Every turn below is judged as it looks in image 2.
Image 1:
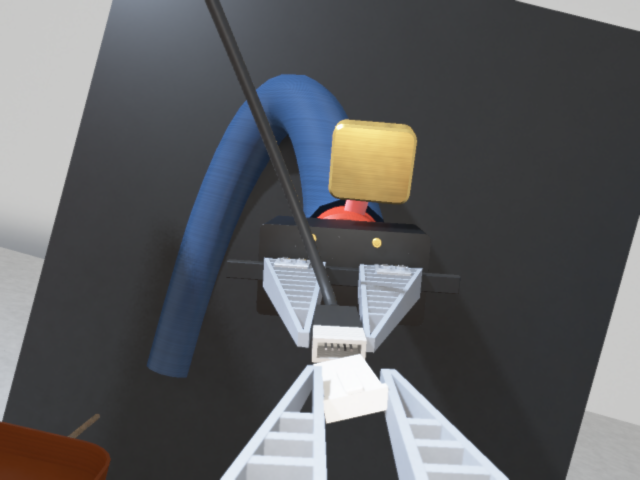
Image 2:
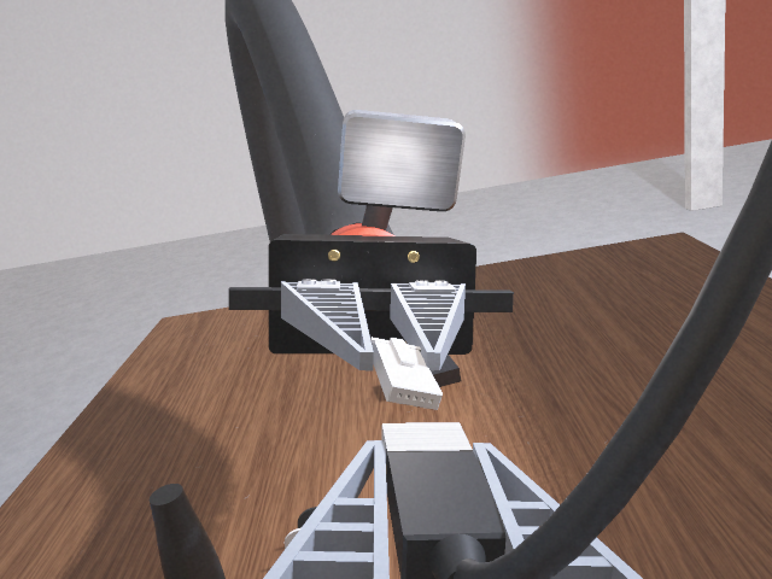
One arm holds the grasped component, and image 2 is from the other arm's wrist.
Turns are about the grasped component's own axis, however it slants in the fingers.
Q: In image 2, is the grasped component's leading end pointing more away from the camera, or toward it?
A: toward
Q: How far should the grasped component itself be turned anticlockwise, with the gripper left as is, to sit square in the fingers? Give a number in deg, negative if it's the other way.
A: 14
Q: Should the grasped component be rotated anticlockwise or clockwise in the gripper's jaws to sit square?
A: anticlockwise
